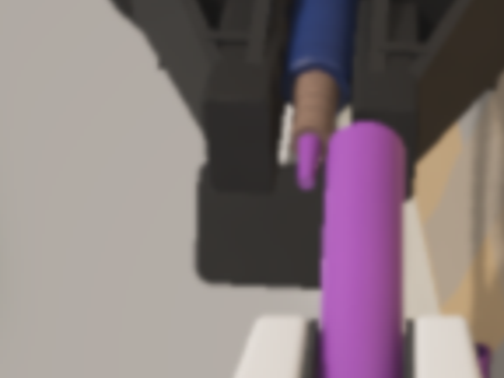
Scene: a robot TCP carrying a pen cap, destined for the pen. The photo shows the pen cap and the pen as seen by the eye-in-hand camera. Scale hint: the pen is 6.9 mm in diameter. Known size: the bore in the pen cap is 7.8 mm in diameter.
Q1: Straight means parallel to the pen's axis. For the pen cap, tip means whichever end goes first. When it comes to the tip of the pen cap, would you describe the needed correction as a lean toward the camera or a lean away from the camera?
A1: Away

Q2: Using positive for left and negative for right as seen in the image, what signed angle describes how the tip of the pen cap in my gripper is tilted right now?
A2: 2°

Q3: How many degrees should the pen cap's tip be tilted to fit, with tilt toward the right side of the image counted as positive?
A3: 2°

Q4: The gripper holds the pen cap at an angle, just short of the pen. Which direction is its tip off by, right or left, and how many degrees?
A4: Left, 2 degrees

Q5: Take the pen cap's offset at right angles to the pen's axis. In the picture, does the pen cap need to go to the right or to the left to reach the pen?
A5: It needs to go to the left.

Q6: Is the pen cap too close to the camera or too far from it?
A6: Too close

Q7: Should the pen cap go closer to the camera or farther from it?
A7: Farther
